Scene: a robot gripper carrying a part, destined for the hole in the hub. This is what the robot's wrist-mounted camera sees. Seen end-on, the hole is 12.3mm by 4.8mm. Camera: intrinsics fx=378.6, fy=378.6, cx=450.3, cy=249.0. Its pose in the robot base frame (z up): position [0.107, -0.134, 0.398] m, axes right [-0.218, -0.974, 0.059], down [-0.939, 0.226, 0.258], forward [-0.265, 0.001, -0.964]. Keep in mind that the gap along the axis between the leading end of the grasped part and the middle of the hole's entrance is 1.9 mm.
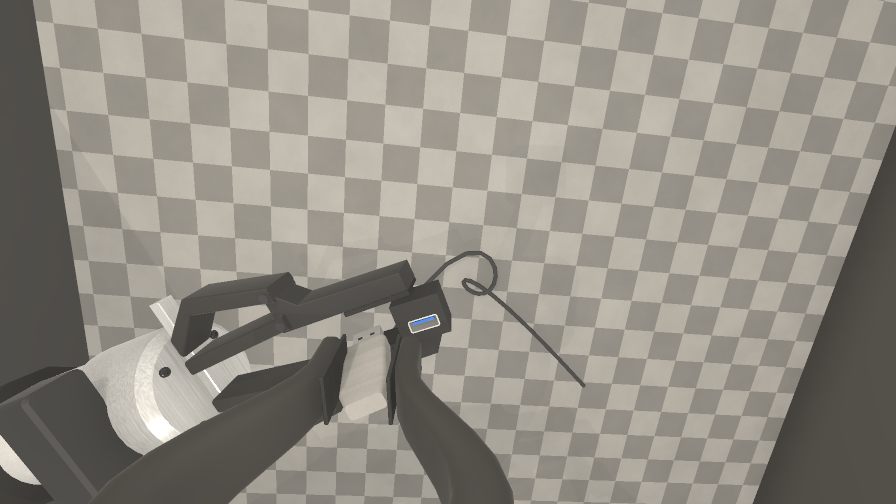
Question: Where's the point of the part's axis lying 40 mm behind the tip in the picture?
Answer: [366, 393]

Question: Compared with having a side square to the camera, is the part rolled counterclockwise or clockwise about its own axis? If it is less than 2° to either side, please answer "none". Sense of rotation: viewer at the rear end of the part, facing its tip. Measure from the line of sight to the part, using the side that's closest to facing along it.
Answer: Counterclockwise

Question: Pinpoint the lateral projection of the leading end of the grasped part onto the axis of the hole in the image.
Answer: [423, 325]

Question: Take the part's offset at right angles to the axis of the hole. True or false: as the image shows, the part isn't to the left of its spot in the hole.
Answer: False

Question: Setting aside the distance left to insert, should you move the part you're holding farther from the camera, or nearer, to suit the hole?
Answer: Nearer

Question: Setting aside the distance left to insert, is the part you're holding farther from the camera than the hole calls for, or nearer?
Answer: Farther

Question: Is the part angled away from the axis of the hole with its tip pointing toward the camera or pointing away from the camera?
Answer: Away

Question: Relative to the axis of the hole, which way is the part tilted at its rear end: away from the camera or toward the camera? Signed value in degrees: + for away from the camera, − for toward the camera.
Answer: -3.0

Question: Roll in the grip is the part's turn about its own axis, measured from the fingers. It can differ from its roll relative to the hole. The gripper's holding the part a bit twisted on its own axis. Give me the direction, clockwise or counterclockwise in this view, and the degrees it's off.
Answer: Counterclockwise, 19.1°

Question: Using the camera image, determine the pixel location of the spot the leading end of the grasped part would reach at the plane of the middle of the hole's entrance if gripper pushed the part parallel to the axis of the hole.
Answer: [369, 331]

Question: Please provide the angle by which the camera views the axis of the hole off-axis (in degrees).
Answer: 28.3°

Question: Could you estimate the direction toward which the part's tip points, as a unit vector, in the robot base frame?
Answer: [0.06, 0.12, -0.99]

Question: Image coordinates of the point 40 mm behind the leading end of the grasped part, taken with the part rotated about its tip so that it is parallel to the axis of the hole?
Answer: [343, 395]

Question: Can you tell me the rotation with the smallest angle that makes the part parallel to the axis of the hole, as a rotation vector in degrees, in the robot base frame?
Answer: [-10, 2, 0]

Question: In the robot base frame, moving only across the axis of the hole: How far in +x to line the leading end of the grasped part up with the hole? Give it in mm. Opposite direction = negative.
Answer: -1.4

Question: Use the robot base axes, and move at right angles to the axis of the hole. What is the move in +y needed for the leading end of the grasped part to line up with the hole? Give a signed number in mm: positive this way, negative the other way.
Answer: -24.0

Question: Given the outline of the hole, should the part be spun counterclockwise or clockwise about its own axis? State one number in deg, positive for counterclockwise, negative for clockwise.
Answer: -0.6

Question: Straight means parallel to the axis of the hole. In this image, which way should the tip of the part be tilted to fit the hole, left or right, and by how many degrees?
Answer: Right, 10.2 degrees

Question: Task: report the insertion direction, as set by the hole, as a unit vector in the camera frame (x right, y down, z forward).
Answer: [0.00, -0.29, 0.96]

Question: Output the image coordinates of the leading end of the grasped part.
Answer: [368, 333]

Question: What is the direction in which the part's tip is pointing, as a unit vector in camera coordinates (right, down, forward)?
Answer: [-0.18, -0.29, 0.94]

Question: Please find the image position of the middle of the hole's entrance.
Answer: [424, 323]
